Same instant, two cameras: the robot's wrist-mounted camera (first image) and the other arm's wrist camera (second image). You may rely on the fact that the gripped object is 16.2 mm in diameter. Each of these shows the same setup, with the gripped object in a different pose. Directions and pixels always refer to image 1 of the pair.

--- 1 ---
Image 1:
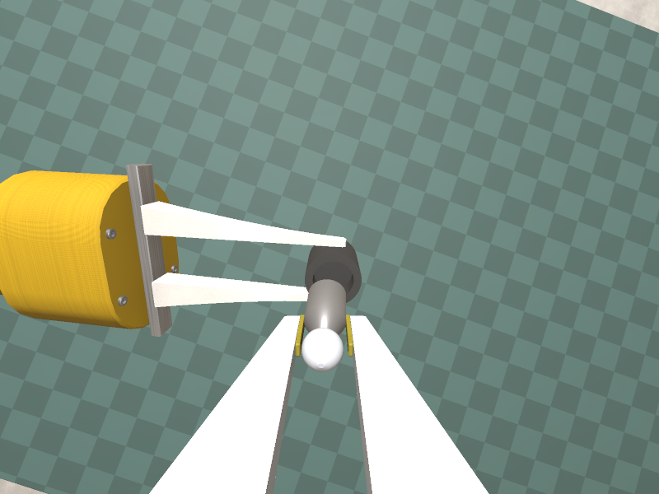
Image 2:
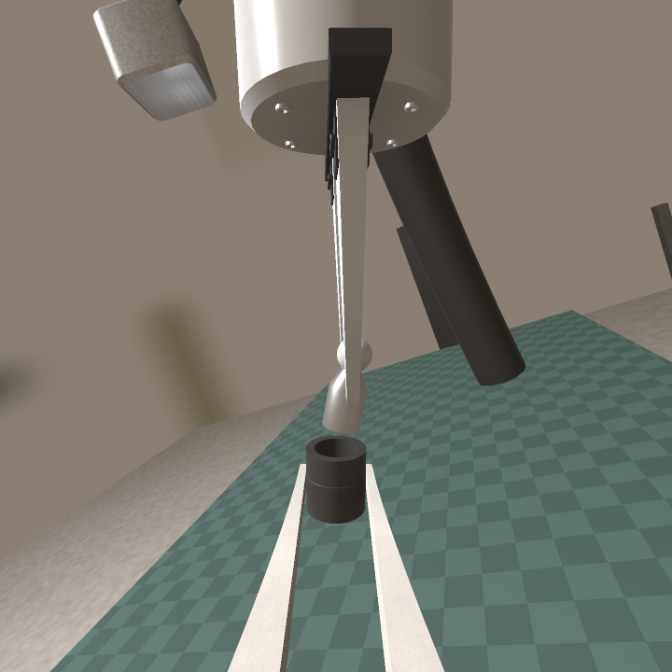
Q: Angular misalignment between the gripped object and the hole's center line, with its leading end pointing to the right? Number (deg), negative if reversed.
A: 2

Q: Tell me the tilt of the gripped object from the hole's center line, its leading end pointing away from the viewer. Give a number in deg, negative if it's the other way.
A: -10

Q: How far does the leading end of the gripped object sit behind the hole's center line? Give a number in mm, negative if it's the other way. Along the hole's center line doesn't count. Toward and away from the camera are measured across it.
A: 2
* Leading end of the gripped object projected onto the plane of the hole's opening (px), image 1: (327, 284)
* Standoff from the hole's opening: 11 mm

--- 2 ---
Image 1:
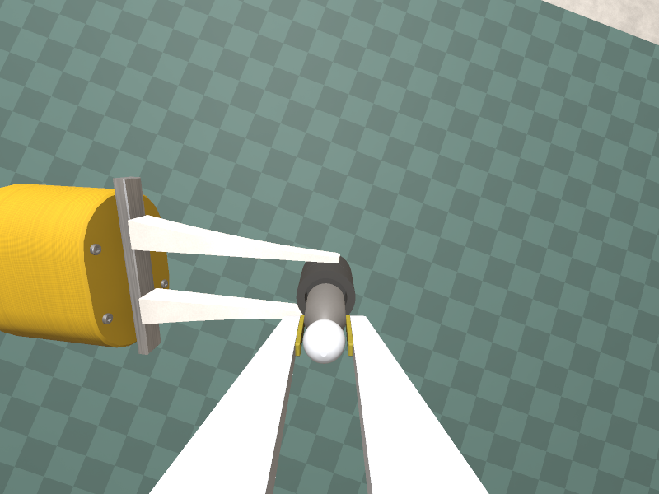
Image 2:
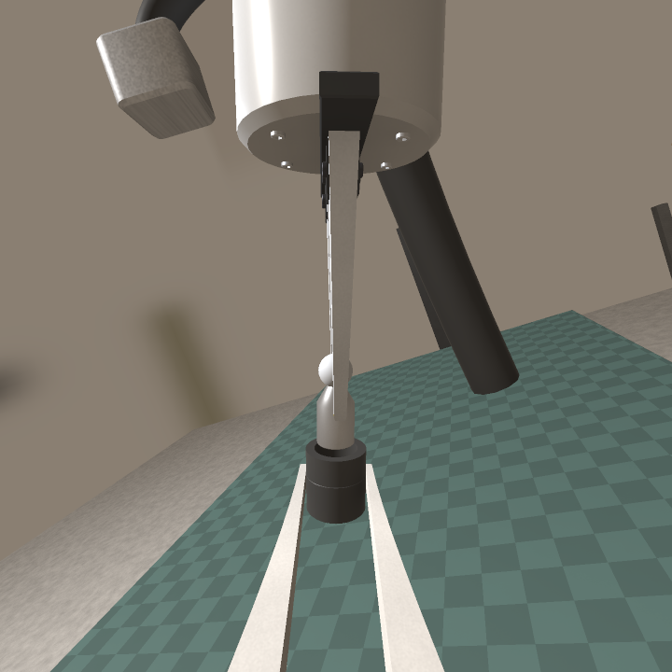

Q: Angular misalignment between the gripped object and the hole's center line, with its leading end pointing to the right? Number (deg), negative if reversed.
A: 0

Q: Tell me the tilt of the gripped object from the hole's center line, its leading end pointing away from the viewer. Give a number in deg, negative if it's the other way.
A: 0

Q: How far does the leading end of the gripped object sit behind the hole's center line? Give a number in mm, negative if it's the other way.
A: 0
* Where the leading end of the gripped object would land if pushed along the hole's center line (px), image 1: (325, 297)
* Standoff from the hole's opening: 2 mm

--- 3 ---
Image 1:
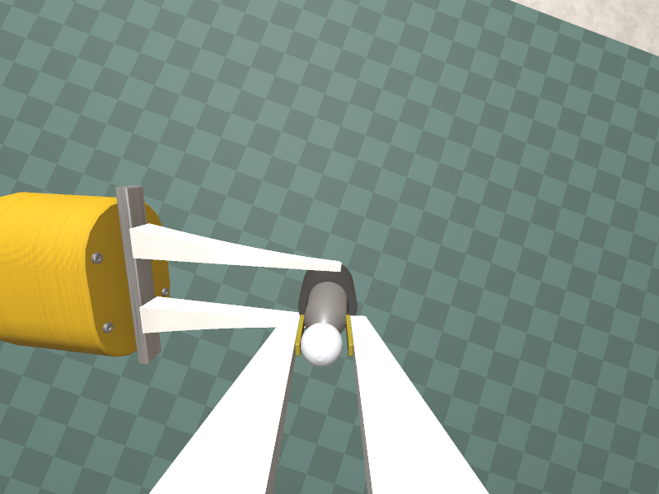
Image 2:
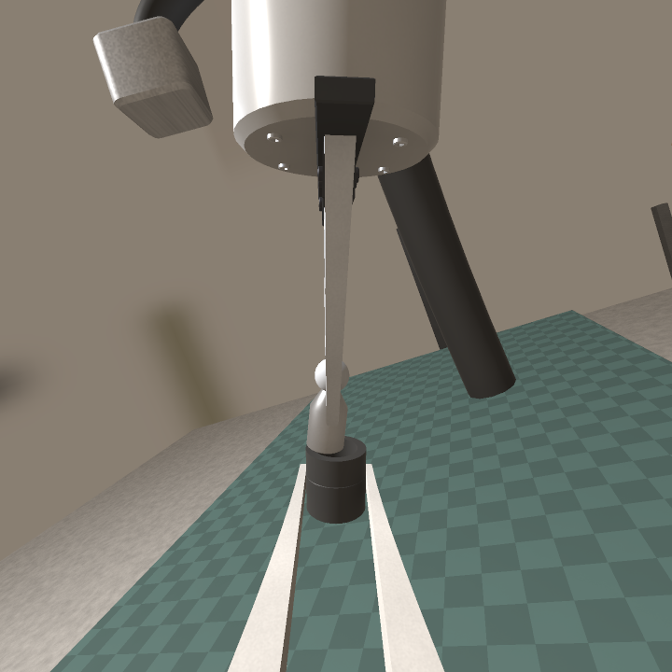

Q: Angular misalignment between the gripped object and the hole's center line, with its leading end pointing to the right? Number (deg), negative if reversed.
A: 4

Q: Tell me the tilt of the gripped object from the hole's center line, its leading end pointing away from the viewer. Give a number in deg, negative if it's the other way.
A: -6

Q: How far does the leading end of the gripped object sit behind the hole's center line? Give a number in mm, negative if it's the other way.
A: -5
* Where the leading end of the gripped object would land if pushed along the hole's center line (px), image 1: (328, 296)
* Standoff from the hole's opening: 1 mm

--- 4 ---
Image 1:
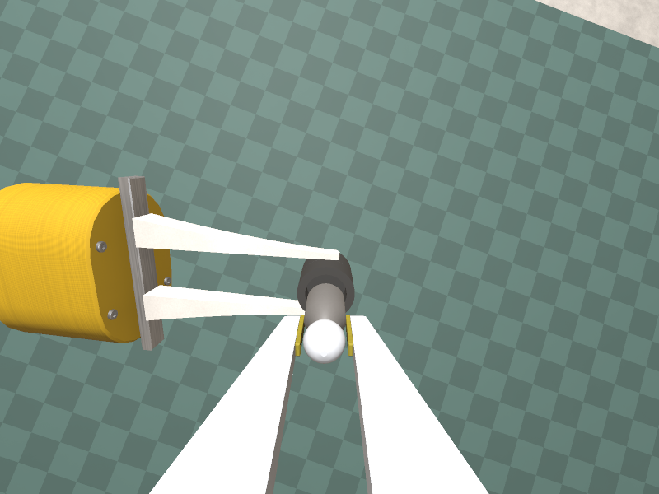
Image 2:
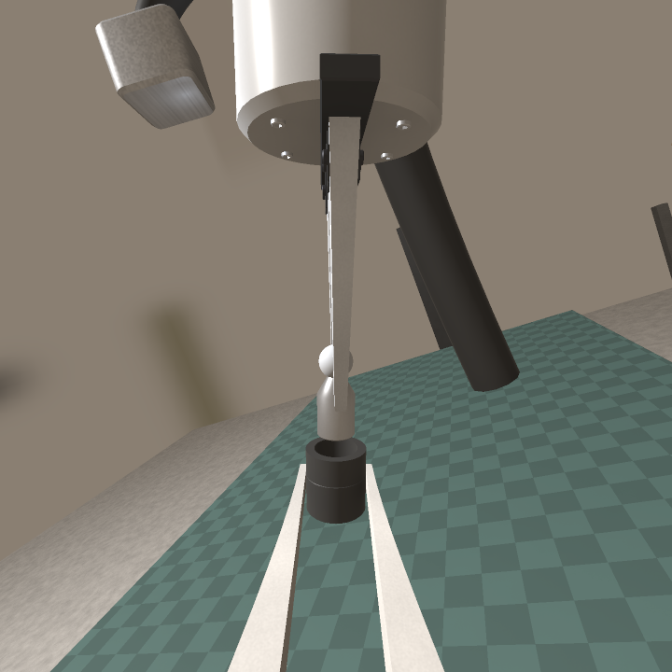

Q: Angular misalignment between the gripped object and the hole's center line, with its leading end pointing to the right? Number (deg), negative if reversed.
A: 0

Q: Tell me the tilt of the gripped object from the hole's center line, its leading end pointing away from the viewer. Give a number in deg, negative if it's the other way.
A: 0

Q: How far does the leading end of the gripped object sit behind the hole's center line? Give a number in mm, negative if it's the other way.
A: 0
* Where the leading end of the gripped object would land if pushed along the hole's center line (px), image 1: (325, 294)
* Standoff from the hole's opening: 6 mm

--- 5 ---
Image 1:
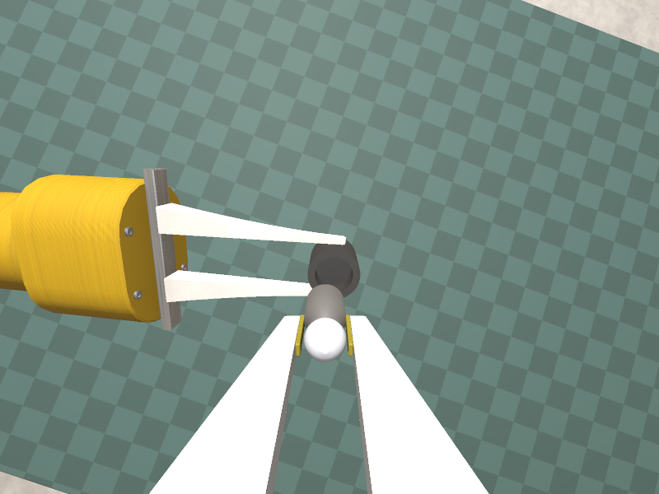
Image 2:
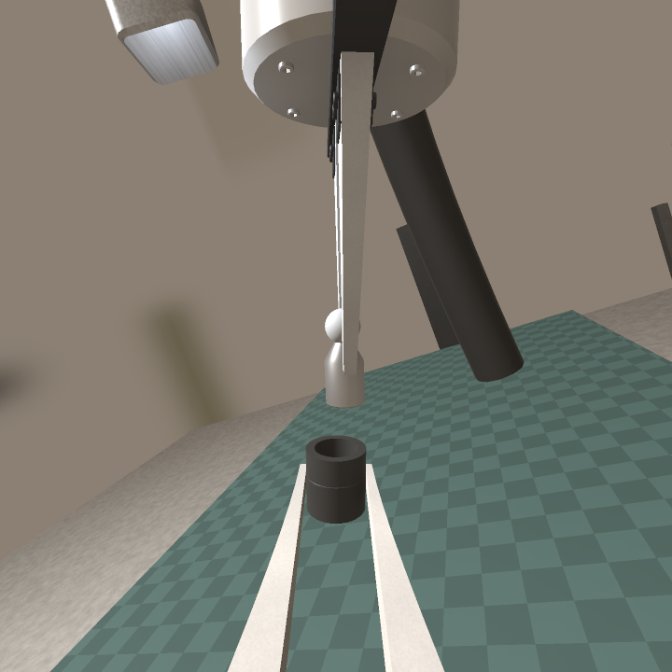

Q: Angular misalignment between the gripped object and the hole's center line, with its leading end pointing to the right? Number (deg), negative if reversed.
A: -1

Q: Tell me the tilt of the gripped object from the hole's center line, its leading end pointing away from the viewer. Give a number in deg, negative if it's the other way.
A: 2

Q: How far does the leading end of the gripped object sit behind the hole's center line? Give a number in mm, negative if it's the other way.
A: 4
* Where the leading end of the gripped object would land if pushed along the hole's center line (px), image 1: (325, 282)
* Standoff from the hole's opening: 22 mm

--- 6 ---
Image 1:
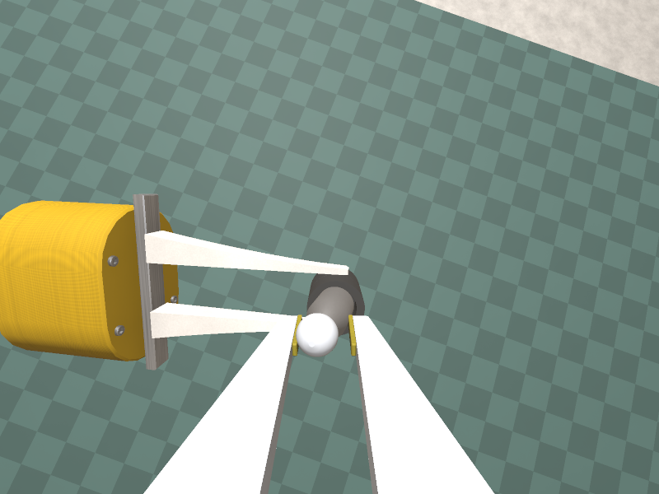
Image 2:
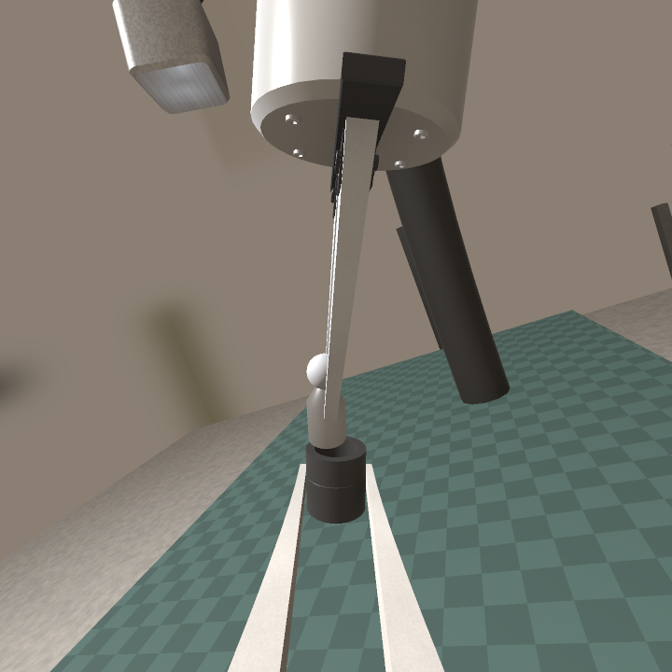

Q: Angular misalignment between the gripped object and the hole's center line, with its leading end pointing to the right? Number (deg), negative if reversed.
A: 12

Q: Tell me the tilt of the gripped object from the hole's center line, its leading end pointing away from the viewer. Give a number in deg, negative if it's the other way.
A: 2

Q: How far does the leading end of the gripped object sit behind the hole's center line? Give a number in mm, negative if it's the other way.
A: -4
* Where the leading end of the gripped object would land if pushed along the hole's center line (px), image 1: (335, 300)
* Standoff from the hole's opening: 4 mm
